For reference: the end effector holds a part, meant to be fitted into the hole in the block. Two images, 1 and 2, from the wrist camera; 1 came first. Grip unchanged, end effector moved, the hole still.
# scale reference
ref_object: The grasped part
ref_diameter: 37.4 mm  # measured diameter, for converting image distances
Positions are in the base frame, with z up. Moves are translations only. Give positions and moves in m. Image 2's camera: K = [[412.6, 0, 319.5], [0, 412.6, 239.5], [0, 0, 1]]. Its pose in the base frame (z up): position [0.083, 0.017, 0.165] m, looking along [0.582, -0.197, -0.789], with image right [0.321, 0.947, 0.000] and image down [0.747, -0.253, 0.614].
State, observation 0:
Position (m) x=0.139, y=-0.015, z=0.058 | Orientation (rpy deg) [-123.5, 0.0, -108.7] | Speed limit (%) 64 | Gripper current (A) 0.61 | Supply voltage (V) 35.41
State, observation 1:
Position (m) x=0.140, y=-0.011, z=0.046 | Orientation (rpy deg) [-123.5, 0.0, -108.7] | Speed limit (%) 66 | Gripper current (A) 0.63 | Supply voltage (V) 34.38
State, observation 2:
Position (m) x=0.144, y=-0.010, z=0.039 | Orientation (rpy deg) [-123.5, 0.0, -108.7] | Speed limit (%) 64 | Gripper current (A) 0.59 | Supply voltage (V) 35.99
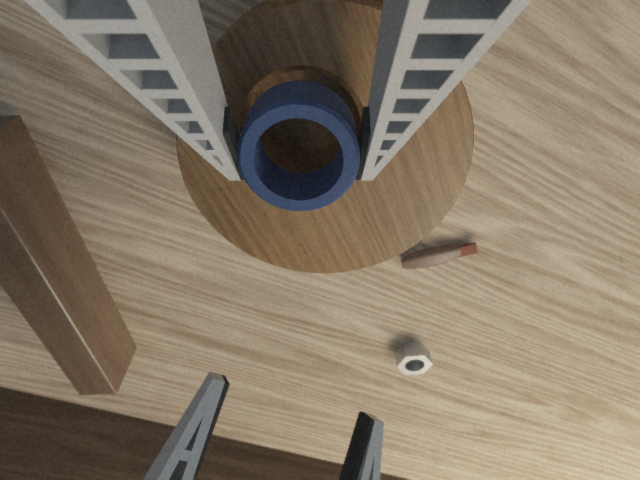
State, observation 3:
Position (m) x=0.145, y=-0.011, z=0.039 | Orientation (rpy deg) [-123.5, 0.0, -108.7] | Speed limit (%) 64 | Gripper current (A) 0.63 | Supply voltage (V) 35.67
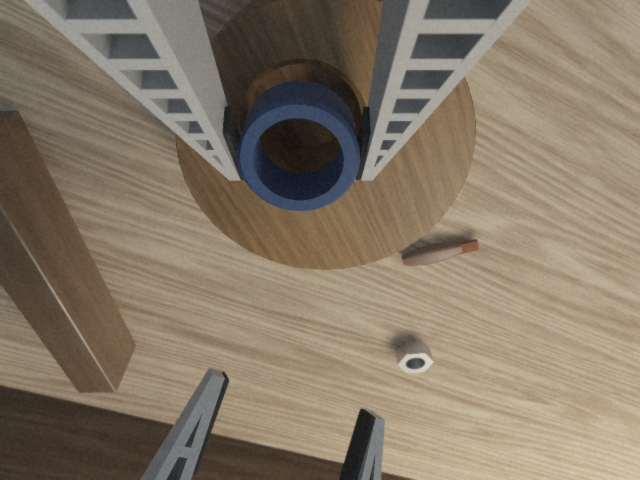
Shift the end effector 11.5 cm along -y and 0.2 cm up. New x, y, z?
x=0.145, y=-0.126, z=0.041
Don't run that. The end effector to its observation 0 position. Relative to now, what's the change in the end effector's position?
x=-0.006, y=-0.004, z=0.019
